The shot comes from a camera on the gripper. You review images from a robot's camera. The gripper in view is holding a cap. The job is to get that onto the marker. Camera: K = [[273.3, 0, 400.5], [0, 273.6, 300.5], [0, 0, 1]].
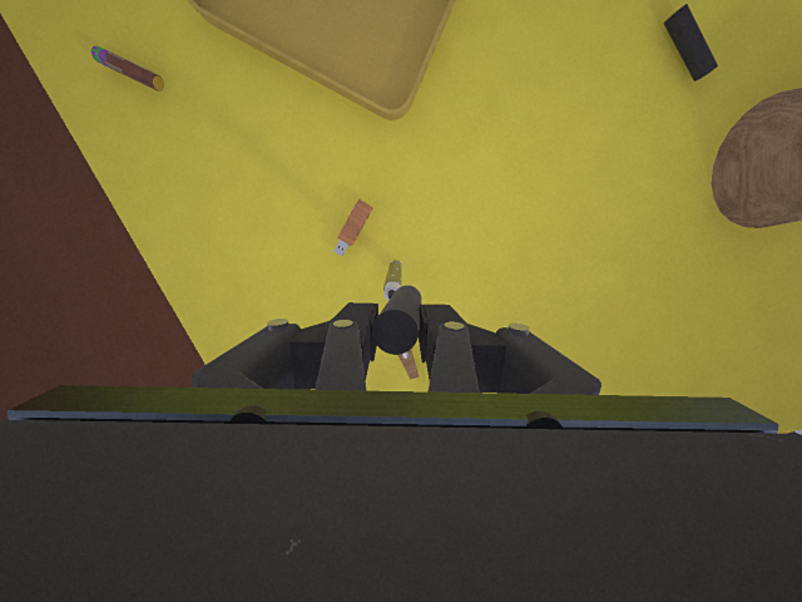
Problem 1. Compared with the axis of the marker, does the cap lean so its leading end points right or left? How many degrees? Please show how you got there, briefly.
Leading end at x=407, y=299
30 mm back along its center line: x=401, y=315
If it were straight, that would be at x=409, y=322
The difference has a component of 8.4 px left
At about 2.98 px/mm, that's 8.4 / 2.98 = 2.8 mm
Its tail end leans asin(2.8 / 30) = 5° that way, so its leading end points right
=> 5 deg right
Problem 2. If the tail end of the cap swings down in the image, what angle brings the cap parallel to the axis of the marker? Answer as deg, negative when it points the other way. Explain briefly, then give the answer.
Leading end at x=407, y=299
30 mm back along its center line: x=401, y=315
If it were straight, that would be at x=409, y=322
The difference has a component of 6.0 px up in the image
At about 2.83 px/mm, that's 6.0 / 2.83 = 2.1 mm
Its tail end leans asin(2.1 / 30) = 4° that way, so its leading end points down in the image
=> +4
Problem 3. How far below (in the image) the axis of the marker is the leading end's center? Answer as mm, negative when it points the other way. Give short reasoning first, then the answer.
Leading end at x=407, y=299, marker at x=391, y=297
Gap along the axis ≈ 15.5 mm
Pushed straight on, it lands at x=406, y=291
Its miss has a component of 6.2 px up in the image
Scale that way ≈ 1.95 px/mm
Offset = 6.2 / 1.95 = 3.2 mm
=> -3.2
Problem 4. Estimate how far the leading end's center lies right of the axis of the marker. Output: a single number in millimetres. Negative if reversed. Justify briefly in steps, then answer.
Leading end at x=407, y=299, marker at x=391, y=297
Gap along the axis ≈ 15.5 mm
Pushed straight on, it lands at x=406, y=291
Its miss has a component of 15.4 px right
Scale that way ≈ 2.01 px/mm
Offset = 15.4 / 2.01 = 7.7 mm
=> +7.7
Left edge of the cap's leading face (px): x=393, y=299
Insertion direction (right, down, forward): [0.00, -0.26, 0.97]
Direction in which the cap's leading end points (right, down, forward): [0.09, -0.19, 0.98]
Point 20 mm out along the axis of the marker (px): x=389, y=309
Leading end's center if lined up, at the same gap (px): x=390, y=306
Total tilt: 7 deg
